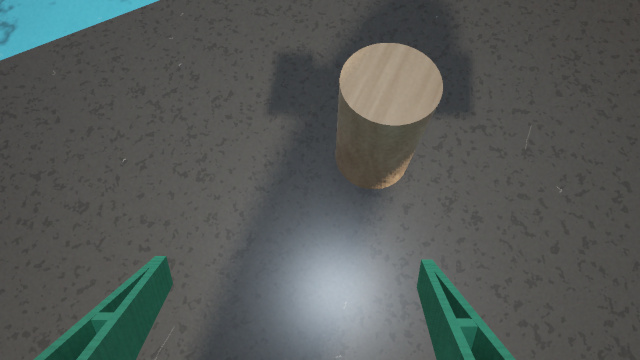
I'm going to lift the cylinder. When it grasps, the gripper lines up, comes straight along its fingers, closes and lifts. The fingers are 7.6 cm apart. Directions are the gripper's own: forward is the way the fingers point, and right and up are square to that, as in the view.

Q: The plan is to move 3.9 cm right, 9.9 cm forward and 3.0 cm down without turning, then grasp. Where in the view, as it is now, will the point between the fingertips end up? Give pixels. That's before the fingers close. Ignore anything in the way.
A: (375, 199)

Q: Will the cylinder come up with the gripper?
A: No
